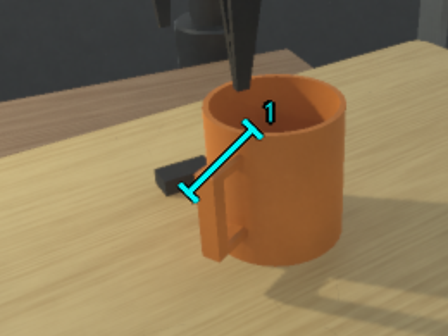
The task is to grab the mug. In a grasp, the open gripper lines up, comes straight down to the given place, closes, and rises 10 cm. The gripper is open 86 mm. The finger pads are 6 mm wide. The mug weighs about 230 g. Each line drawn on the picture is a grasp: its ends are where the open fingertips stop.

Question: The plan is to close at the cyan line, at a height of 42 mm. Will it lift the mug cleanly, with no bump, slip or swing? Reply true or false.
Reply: false
